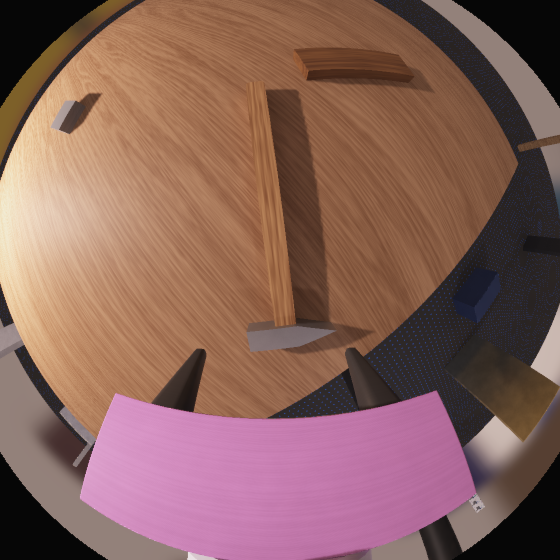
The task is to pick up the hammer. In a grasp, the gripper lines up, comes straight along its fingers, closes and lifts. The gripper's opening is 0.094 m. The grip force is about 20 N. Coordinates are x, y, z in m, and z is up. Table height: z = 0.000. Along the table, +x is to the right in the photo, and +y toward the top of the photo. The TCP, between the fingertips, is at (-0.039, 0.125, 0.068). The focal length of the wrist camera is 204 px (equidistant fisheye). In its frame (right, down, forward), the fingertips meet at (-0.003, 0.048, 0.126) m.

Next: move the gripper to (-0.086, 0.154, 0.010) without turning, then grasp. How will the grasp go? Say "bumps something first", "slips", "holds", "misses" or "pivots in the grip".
bumps something first

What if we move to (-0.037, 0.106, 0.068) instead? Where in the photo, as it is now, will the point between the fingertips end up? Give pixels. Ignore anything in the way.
(278, 377)

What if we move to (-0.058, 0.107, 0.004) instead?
(256, 335)

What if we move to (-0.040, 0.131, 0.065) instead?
(274, 344)

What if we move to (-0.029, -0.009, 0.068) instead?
(287, 458)
